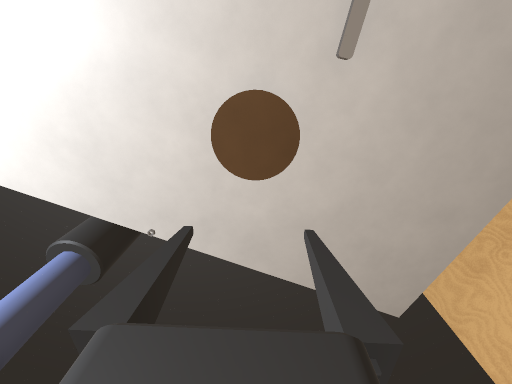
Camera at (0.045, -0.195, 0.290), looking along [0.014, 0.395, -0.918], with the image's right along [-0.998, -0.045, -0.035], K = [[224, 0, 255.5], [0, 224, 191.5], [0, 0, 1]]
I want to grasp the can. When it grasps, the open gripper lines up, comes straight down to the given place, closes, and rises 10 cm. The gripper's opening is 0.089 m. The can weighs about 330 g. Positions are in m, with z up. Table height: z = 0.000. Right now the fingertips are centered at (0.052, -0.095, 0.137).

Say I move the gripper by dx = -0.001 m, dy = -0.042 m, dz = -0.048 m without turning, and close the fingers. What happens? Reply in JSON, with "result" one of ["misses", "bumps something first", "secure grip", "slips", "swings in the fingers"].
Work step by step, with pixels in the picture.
Open fingertips: (206, 163) and (302, 165)
Their height above the table: 0.090 m
Way in: clear.
The fingers overlap it by 0.032 m from their tips.
They meet a corner or a slope.
That's too steep for friction to hold.
Answer: {"result": "slips"}

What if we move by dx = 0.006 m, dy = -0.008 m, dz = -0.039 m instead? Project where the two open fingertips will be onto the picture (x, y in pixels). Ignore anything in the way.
(198, 199) and (292, 202)

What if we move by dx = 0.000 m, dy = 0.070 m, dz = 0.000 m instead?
(198, 293) and (294, 296)

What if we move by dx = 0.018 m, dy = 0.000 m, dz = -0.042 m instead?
(187, 205) and (278, 207)

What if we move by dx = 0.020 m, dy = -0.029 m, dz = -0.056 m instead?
(187, 172) and (277, 174)

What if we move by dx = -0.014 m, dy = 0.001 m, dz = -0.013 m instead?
(214, 223) and (318, 226)

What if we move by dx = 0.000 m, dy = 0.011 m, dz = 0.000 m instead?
(194, 241) and (302, 244)

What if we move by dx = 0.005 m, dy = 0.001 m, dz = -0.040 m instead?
(200, 207) and (291, 209)

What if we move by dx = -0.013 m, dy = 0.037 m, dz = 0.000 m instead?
(211, 266) and (313, 270)
